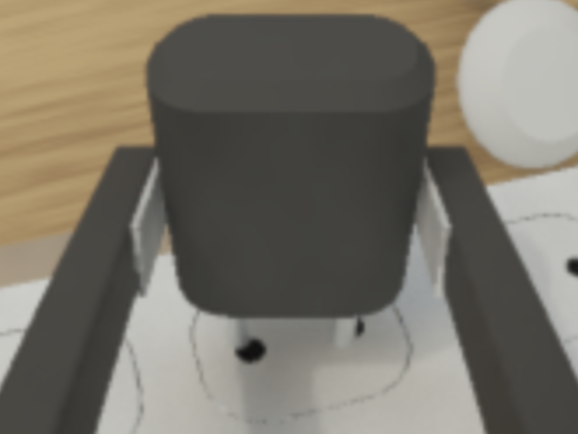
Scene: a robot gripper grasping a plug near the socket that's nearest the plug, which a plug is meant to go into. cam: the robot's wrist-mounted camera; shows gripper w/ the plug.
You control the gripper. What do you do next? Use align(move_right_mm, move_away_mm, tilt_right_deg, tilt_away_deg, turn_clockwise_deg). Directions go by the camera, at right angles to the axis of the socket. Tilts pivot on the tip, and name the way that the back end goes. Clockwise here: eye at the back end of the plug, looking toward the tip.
align(1.8, 1.2, 0, 0, -16)
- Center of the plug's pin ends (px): (290, 340)
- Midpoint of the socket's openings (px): (300, 338)
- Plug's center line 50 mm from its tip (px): (290, 132)
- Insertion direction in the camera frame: [0.00, 0.69, 0.72]
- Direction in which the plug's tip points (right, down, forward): [0.00, 0.69, 0.72]
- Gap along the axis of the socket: 1.2 mm
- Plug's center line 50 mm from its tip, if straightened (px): (290, 132)
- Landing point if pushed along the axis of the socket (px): (290, 343)
